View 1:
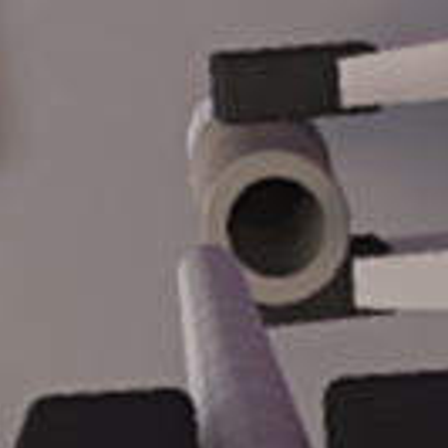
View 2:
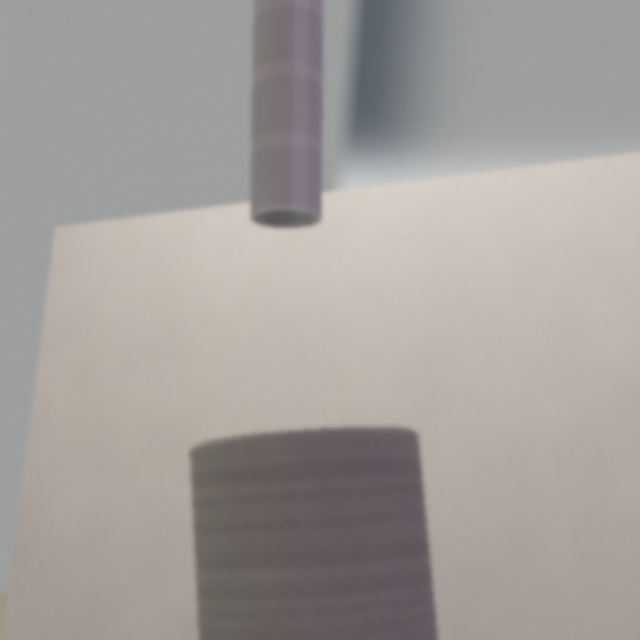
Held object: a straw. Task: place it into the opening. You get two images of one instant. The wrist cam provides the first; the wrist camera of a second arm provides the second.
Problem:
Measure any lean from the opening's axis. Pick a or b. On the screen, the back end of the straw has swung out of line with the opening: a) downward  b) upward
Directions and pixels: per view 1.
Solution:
b
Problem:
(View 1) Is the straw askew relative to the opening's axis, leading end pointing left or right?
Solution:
left
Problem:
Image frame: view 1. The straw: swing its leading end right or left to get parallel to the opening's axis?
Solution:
right
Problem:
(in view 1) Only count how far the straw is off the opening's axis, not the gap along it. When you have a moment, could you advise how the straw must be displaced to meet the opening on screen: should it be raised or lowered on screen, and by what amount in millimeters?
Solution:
Raised, 0.7 mm
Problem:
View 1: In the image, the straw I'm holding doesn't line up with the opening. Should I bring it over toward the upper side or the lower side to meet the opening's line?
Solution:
upper
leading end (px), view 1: (210, 277)
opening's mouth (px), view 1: (276, 227)
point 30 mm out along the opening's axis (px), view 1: (295, 292)
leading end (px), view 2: (285, 219)
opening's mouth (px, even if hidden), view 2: (303, 438)
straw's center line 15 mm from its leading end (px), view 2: (287, 68)
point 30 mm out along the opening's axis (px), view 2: (278, 91)
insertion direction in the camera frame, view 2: [0.07, 0.98, -0.19]
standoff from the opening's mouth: 21.2 mm
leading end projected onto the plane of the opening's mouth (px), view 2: (302, 446)
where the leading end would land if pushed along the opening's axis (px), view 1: (207, 232)
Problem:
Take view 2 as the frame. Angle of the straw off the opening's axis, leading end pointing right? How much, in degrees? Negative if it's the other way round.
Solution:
-5
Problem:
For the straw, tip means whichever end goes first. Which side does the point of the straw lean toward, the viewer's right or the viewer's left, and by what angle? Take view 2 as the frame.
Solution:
The viewer's left, 5°
